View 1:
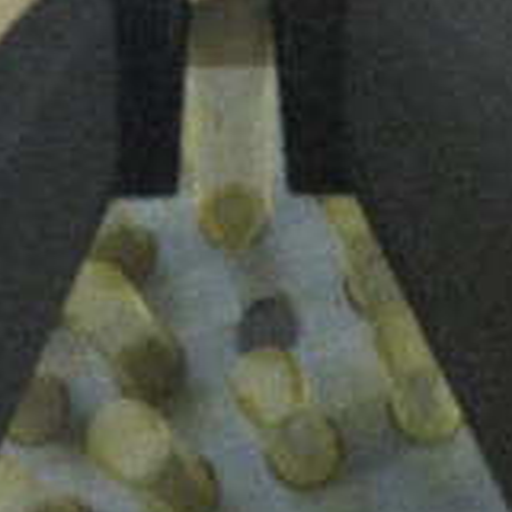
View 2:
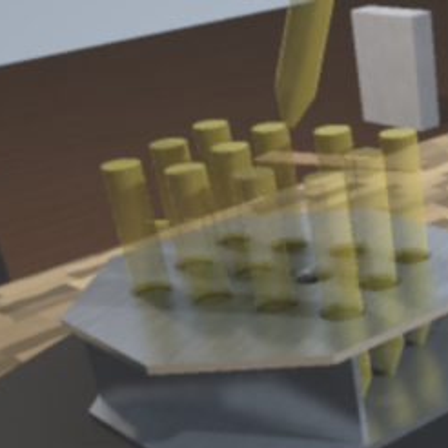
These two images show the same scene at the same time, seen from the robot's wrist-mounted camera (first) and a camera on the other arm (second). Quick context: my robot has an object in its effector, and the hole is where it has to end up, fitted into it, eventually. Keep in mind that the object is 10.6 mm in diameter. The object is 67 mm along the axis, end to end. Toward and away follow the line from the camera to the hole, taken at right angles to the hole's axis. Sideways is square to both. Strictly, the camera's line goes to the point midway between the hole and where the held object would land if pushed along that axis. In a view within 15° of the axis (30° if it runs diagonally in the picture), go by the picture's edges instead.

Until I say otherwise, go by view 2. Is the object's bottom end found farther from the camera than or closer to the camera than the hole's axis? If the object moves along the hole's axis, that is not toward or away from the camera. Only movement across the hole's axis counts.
closer
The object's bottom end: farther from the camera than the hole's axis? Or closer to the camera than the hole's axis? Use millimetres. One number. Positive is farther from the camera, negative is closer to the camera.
-4.1
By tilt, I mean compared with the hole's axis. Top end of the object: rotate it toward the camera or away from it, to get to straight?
Toward
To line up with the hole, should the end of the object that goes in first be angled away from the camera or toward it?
away
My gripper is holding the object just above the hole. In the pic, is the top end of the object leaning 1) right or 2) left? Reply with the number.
1
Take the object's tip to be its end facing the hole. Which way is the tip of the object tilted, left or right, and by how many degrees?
Left, 20 degrees
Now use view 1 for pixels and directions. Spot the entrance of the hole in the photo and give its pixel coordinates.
(266, 325)
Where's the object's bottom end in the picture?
(233, 249)
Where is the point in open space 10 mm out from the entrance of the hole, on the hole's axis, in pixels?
(256, 306)
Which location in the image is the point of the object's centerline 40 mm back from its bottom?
(230, 45)
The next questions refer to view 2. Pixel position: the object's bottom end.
(288, 126)
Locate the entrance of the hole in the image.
(314, 275)
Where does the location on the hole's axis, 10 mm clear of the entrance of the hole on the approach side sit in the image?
(309, 242)
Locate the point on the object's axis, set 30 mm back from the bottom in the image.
(310, 8)
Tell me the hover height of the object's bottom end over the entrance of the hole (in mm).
43.9 mm
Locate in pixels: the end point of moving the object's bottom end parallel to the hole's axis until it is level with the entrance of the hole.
(312, 280)
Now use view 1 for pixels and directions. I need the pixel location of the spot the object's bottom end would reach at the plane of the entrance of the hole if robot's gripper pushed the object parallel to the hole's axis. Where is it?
(281, 343)
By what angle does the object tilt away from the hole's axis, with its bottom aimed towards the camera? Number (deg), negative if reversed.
12
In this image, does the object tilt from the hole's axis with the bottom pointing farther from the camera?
no
